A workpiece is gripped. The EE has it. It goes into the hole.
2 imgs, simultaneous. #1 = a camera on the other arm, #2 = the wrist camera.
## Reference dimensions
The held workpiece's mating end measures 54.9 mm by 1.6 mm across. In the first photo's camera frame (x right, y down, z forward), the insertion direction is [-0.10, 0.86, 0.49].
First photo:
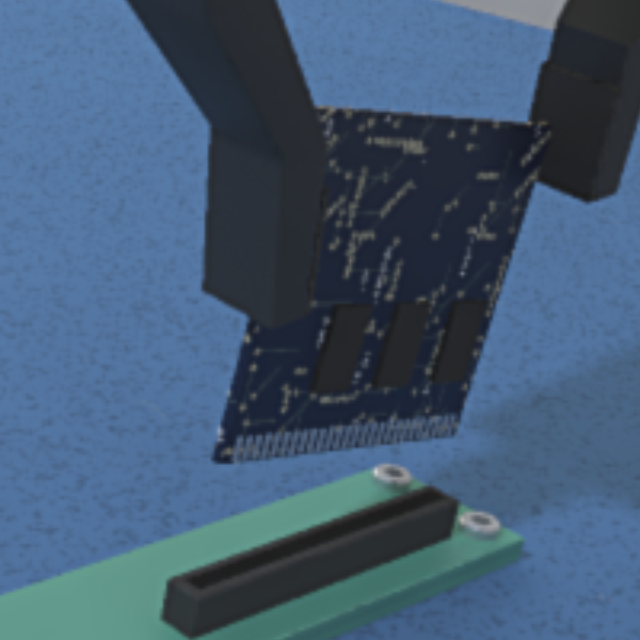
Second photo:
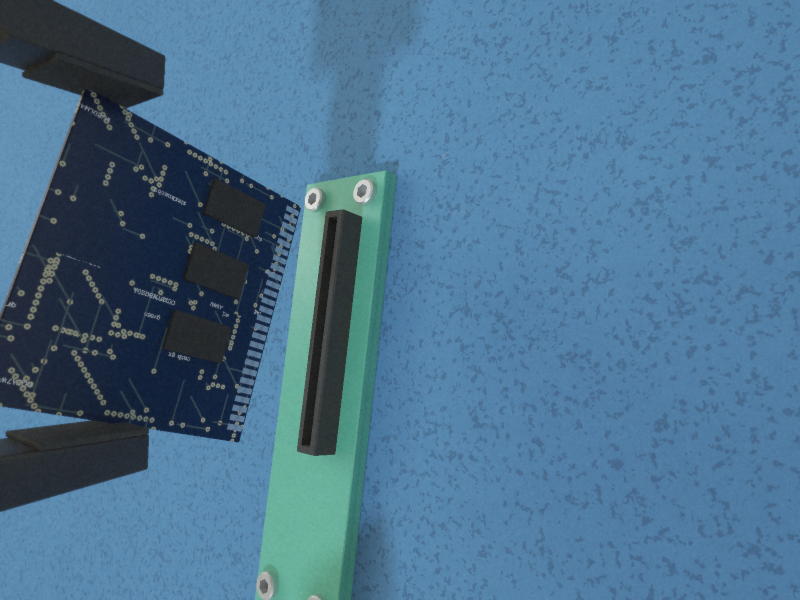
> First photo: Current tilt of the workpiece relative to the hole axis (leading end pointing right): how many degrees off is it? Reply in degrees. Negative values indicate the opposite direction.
-3.1
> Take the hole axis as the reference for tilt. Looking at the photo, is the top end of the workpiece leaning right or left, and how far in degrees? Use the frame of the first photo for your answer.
Right, 3.1°
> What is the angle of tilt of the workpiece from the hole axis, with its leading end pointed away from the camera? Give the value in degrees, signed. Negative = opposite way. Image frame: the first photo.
-8.2
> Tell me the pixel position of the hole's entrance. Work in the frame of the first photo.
[322, 536]
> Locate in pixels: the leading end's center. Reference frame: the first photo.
[340, 448]
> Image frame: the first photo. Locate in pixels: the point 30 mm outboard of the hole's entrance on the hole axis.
[364, 356]
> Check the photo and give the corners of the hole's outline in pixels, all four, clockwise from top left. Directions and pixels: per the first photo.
[183, 579], [431, 490], [446, 498], [199, 589]
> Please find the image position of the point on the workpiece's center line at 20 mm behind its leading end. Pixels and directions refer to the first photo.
[378, 319]
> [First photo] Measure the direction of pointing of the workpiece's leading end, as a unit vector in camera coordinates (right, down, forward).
[-0.19, 0.91, 0.38]
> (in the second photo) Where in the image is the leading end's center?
[270, 319]
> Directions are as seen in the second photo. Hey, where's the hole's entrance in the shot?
[319, 328]
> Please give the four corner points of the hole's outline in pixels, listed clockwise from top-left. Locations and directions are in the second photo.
[328, 217], [337, 216], [309, 447], [301, 445]
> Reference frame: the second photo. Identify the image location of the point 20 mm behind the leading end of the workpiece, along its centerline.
[191, 291]
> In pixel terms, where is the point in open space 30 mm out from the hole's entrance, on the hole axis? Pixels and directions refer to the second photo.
[212, 311]
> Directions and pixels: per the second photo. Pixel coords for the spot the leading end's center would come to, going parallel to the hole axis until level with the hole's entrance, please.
[318, 327]
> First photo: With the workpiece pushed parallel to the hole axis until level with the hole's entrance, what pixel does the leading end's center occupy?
[321, 534]
